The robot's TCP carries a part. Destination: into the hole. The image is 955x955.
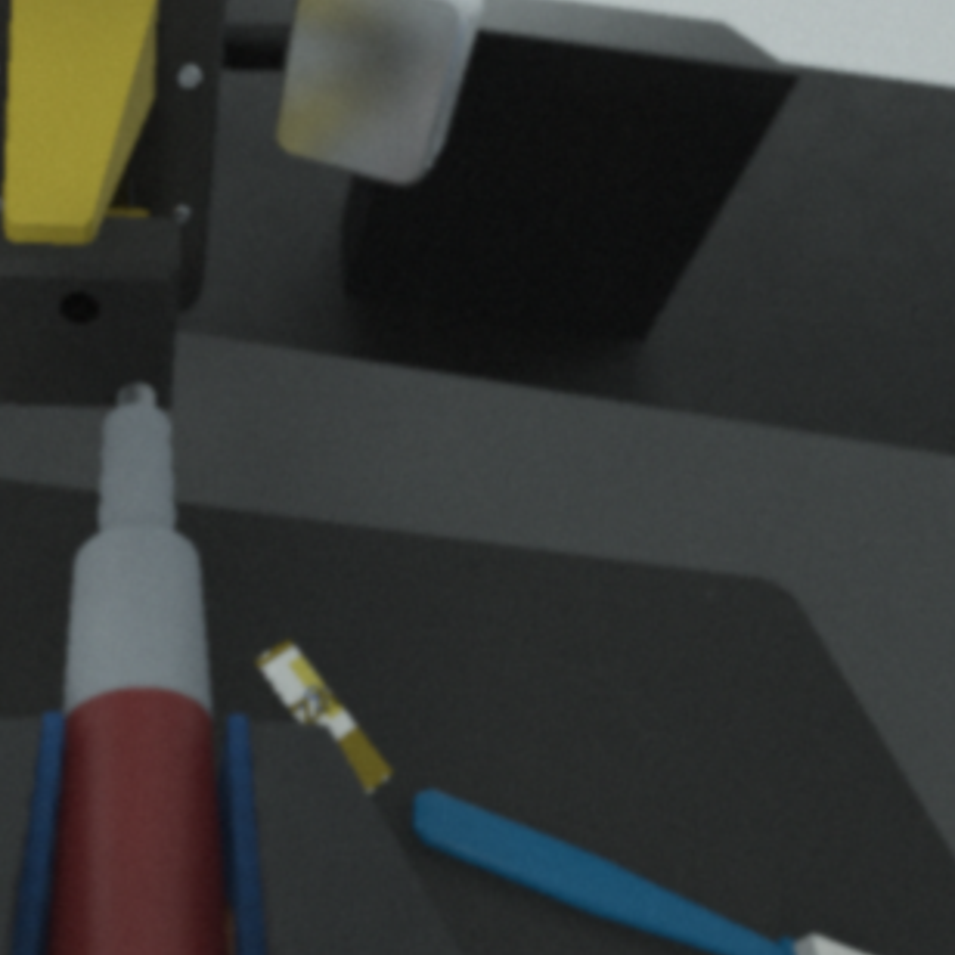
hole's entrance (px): [79, 309]
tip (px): [136, 397]
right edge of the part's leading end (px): [154, 398]
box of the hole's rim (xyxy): [60, 293, 99, 326]
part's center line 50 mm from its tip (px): [138, 793]
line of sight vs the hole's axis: 34 deg
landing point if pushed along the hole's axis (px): [138, 346]
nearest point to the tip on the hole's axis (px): [71, 359]
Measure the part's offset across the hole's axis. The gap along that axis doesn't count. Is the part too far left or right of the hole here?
right
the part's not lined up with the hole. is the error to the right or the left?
to the right
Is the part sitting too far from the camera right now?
Yes
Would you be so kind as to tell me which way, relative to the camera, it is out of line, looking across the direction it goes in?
Away from the camera
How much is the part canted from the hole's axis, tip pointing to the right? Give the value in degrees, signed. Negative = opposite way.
-2
